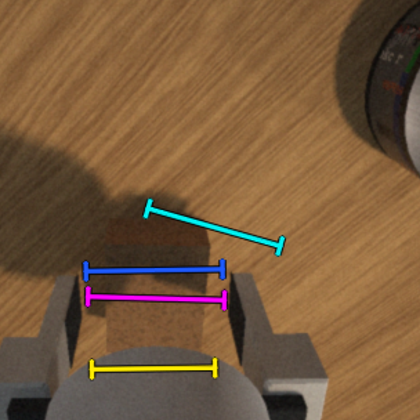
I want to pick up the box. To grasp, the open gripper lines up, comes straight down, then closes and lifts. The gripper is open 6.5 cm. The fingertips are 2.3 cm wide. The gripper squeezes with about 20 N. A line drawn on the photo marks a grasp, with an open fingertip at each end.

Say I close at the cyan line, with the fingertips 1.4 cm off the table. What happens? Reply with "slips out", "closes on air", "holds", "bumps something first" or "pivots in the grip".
slips out
